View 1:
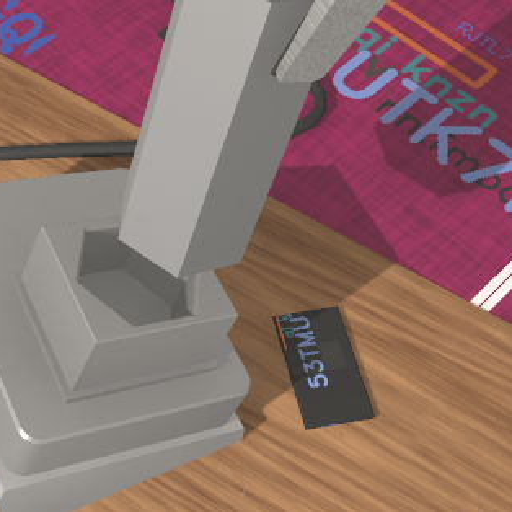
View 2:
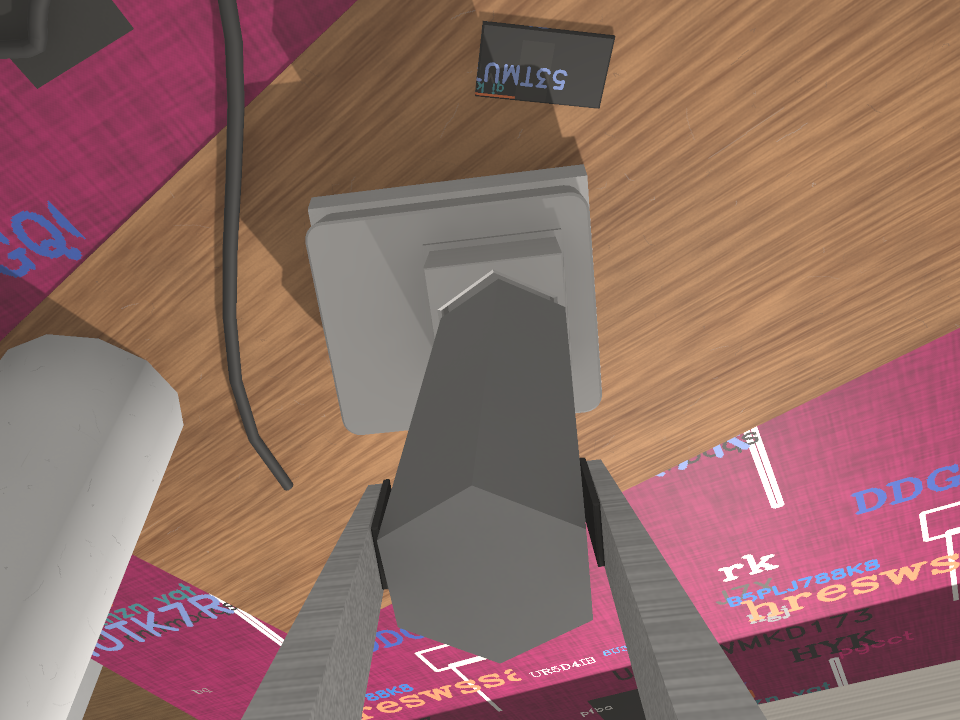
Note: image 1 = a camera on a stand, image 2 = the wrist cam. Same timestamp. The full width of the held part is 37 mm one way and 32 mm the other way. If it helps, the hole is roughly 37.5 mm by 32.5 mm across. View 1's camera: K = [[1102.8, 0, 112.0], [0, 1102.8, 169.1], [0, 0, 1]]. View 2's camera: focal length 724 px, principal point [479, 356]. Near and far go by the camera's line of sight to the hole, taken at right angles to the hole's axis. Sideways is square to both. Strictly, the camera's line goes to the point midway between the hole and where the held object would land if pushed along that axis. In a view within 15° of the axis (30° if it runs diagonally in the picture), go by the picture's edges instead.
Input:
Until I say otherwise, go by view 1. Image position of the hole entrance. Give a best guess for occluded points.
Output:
[140, 270]
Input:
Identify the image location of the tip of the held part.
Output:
[181, 225]
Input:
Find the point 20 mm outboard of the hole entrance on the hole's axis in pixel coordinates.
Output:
[163, 223]
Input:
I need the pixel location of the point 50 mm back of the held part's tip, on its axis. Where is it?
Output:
[229, 79]
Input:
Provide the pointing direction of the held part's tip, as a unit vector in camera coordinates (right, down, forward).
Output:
[-0.18, 0.71, 0.69]
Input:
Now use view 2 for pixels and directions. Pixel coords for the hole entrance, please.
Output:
[500, 335]
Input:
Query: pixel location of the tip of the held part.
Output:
[506, 344]
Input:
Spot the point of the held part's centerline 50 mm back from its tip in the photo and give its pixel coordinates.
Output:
[497, 453]
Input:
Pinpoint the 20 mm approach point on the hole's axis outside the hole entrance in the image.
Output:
[501, 360]
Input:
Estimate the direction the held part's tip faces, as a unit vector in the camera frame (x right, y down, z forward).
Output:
[0.07, -0.45, 0.89]
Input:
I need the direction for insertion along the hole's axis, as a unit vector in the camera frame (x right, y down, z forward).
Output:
[0.02, -0.35, 0.94]
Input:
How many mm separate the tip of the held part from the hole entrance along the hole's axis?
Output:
20.4 mm
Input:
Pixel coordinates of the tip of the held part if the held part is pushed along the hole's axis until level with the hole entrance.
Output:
[505, 321]
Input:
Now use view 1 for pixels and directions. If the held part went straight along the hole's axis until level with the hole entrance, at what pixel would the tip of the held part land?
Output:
[156, 272]
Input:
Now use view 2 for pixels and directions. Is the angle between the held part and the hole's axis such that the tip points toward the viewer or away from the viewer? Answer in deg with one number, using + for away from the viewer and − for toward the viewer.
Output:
-6
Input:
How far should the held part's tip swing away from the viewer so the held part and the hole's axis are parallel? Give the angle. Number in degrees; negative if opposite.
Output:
6
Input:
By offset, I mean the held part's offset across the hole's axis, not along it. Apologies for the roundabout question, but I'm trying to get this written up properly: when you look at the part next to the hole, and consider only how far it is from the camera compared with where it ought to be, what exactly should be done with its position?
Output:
Move it farther from the camera
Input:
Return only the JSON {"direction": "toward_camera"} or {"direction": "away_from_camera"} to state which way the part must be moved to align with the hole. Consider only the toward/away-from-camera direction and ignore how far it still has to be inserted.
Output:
{"direction": "away_from_camera"}
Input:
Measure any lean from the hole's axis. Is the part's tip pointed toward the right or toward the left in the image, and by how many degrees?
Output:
Toward the right, 3°
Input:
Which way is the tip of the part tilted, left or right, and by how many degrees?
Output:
Right, 3 degrees
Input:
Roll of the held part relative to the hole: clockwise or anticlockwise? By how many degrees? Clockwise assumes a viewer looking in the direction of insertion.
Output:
0 deg
